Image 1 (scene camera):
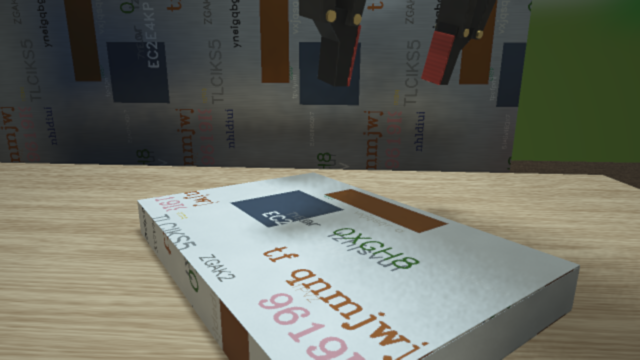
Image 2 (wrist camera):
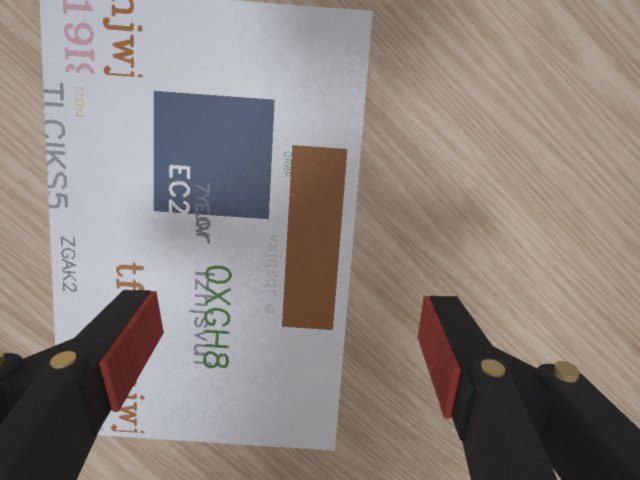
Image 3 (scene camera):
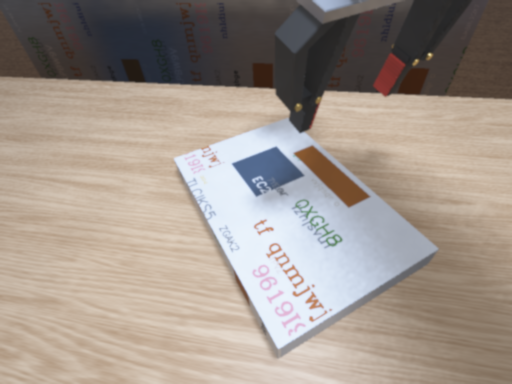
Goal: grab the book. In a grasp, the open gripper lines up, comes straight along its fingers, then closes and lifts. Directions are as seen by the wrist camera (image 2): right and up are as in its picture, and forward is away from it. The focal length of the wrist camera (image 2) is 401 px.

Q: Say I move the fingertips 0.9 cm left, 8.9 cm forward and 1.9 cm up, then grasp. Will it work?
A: No

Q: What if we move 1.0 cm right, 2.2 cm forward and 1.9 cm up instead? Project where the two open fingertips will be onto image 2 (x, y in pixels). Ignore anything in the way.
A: (214, 244) and (432, 248)

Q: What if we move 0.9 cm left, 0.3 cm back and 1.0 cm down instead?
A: (123, 350) and (389, 355)

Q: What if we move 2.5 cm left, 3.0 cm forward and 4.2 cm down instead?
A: (124, 412) and (329, 416)

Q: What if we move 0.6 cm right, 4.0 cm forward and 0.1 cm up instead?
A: (218, 291) and (409, 295)
